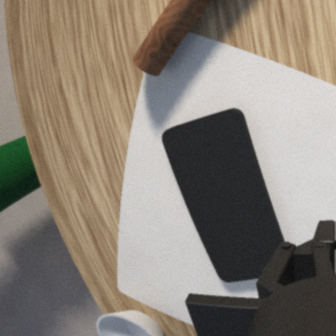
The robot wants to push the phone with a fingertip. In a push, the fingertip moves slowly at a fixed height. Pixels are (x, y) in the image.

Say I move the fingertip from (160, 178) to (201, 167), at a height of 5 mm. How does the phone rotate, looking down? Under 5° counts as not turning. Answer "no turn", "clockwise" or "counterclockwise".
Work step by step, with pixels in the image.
In the image, it goes mostly right.
The center of mass is at (227, 204).
The push's line passes above the center of mass.
Pushing right, above the center of mass, turns it clockwise.
Answer: clockwise
